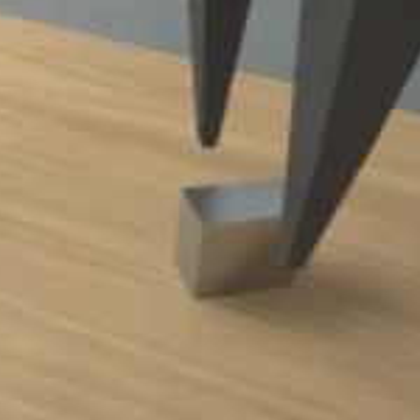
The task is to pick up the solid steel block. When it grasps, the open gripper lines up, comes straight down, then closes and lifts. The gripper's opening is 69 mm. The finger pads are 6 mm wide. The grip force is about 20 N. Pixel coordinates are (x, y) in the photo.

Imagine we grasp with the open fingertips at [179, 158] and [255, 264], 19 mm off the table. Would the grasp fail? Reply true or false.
false
